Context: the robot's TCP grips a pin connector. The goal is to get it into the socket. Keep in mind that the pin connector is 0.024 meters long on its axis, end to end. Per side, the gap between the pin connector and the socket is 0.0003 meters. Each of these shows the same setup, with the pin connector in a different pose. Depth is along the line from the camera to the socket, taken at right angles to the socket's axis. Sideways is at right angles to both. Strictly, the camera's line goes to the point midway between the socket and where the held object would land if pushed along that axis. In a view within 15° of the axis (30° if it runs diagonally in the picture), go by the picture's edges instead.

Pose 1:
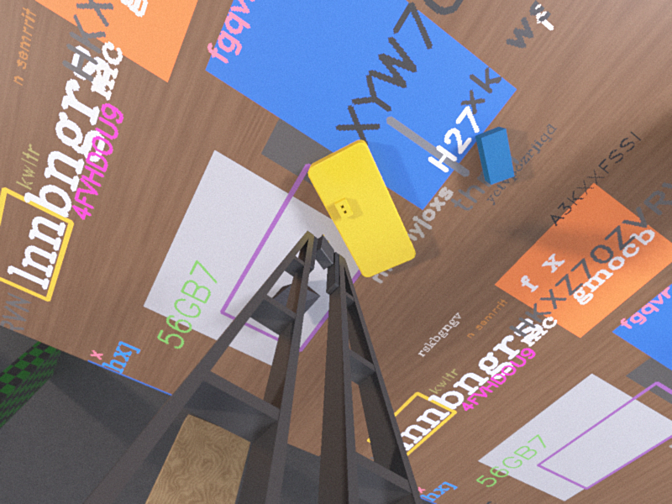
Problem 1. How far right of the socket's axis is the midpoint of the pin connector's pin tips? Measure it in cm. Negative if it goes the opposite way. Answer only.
-0.8

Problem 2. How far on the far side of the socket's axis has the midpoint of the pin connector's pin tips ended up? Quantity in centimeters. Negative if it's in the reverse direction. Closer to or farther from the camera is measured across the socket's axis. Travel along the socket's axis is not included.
-0.2
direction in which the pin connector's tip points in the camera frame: [0.02, -0.36, 0.93]

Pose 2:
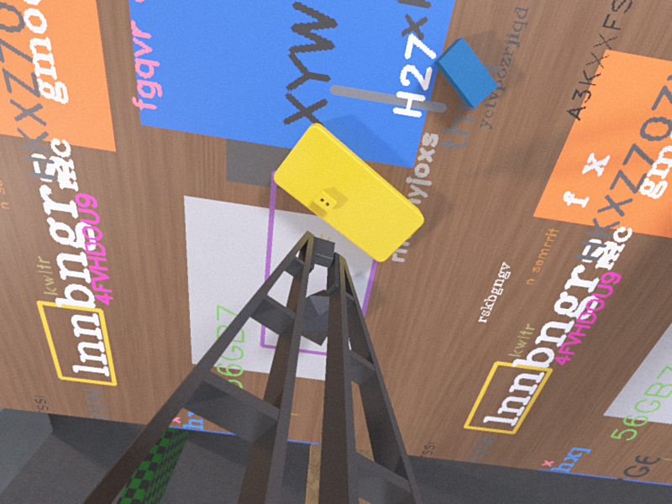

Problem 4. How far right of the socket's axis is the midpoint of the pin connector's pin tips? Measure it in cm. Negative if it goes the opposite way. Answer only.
0.3

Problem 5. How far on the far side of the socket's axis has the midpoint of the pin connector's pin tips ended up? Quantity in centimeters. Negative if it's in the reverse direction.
0.5
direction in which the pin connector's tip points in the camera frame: [0.04, -0.42, 0.90]

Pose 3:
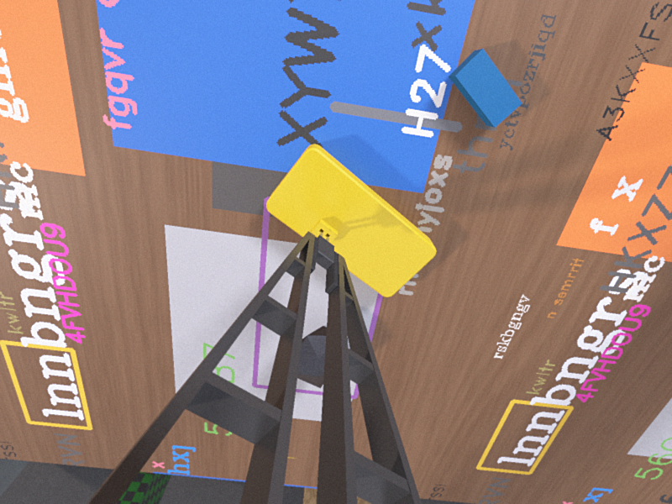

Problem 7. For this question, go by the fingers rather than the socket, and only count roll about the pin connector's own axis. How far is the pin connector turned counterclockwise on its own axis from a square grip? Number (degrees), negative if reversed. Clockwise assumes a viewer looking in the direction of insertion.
0.0

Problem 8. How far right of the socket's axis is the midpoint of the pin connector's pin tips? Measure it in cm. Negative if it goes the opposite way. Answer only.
0.0

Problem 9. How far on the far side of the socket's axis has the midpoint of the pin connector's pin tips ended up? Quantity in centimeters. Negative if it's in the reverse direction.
0.0
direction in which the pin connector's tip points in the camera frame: [0.00, -0.43, 0.90]

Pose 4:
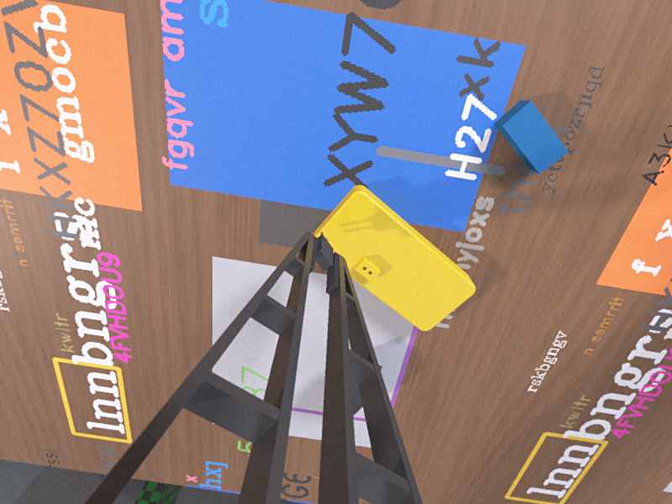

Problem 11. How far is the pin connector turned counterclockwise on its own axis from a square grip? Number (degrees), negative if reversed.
-17.3

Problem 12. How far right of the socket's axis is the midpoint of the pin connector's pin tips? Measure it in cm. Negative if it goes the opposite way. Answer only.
-2.0

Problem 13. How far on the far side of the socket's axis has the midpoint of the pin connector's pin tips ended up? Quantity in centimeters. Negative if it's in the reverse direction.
-1.7
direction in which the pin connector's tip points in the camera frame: [0.00, -0.43, 0.90]

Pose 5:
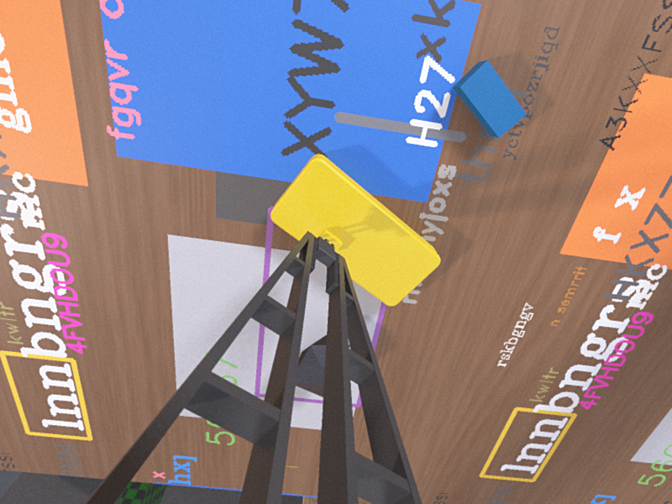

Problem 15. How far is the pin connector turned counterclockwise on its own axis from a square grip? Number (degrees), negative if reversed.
2.3

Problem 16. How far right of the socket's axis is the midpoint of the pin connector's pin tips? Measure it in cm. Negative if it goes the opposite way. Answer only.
-0.3

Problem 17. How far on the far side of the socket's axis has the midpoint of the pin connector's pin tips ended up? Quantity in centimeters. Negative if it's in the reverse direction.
-0.2
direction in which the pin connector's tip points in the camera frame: [-0.04, -0.32, 0.95]

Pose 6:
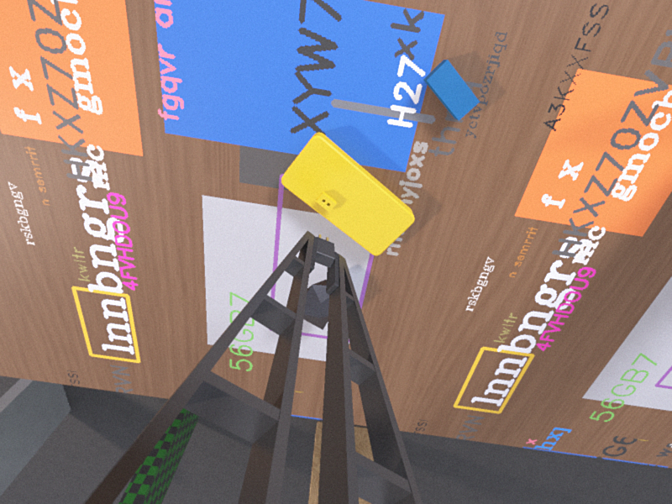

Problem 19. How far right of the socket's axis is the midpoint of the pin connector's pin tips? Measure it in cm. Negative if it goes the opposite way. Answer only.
0.2

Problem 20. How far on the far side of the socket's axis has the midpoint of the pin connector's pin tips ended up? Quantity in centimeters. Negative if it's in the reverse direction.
-0.4
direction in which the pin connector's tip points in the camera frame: [-0.03, -0.40, 0.92]

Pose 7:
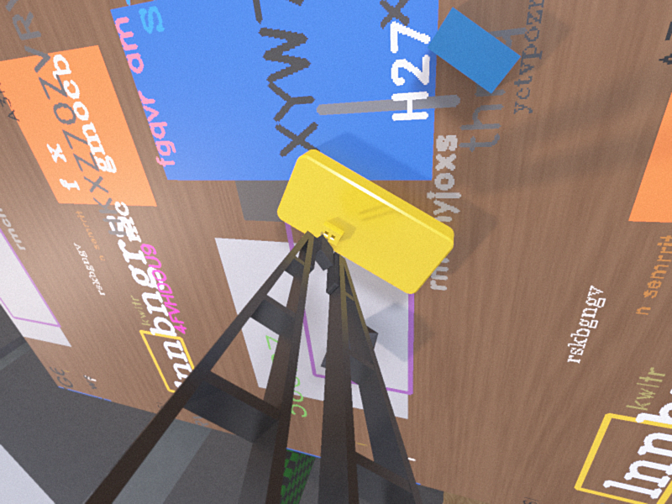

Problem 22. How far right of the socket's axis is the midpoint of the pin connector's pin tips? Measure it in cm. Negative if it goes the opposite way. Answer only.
-0.2

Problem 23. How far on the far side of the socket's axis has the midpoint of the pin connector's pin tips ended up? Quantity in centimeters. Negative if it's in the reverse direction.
-0.2
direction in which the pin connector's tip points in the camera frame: [0.00, -0.43, 0.90]

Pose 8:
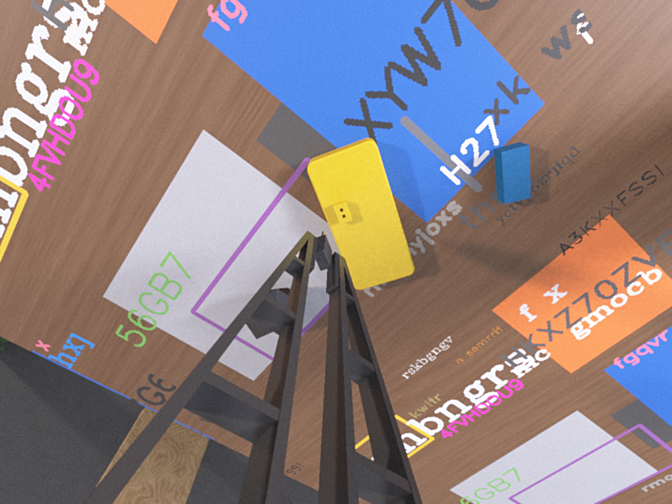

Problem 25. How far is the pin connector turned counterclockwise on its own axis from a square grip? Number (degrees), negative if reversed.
-30.8

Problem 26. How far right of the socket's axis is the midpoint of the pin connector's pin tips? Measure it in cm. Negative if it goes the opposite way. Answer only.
-0.8

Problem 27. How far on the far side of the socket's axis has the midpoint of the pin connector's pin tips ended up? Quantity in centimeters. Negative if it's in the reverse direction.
0.2
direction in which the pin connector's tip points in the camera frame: [0.01, -0.43, 0.90]
